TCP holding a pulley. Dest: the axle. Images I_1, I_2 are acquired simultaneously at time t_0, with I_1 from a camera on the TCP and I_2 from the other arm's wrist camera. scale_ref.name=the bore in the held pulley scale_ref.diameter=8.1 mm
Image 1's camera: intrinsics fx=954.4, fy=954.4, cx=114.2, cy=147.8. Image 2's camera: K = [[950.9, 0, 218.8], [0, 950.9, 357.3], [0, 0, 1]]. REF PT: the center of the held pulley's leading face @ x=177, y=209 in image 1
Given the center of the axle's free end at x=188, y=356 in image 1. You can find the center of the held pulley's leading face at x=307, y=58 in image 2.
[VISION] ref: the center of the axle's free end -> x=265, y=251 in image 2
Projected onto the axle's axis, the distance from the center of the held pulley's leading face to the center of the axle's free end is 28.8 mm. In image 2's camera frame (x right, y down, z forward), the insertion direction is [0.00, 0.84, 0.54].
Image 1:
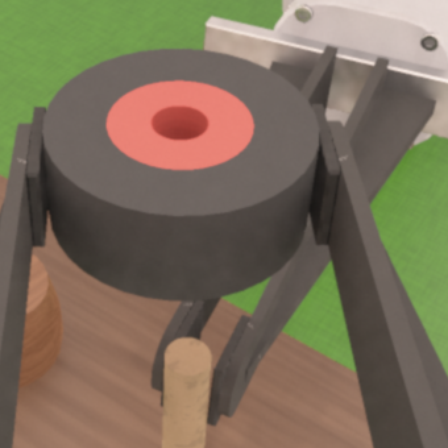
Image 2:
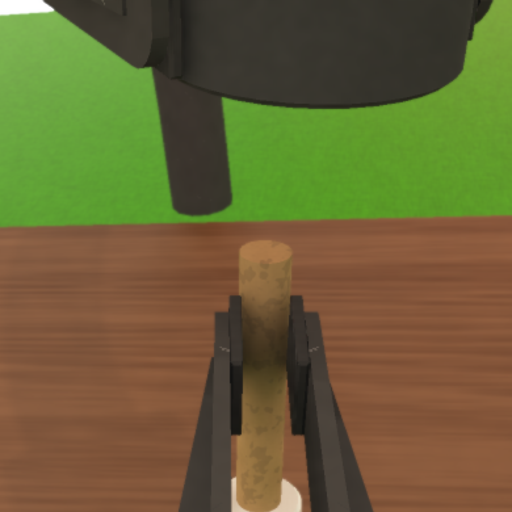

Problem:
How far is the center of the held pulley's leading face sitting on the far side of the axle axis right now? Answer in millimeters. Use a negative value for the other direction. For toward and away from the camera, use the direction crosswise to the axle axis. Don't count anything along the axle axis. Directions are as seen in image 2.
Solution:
-3.5
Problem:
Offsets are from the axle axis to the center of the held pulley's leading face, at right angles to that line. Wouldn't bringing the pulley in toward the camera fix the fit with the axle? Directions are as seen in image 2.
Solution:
No
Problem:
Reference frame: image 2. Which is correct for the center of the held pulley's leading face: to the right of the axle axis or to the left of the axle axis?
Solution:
Right
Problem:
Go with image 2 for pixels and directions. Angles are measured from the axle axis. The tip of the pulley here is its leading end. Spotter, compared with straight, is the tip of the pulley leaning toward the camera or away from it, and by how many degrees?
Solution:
Away from the camera, 2°
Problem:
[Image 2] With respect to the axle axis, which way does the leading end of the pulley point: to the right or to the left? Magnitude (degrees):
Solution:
Left, 1°
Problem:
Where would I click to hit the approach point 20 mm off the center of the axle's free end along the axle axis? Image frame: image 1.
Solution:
x=192, y=275
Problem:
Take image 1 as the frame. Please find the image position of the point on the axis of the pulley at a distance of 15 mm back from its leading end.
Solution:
x=179, y=130
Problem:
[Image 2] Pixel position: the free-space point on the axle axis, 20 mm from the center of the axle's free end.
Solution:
x=269, y=117
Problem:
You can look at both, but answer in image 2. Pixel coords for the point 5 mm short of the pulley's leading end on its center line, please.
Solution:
x=309, y=17
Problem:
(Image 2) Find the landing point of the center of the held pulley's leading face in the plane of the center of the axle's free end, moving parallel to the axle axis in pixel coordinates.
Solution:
x=297, y=263
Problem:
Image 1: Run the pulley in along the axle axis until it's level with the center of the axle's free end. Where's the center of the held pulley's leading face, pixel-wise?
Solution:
x=172, y=331
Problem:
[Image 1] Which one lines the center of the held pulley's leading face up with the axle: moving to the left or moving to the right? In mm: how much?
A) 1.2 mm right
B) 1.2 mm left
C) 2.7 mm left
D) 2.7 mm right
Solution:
D
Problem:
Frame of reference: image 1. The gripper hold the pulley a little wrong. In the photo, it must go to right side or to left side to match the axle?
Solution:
Right side
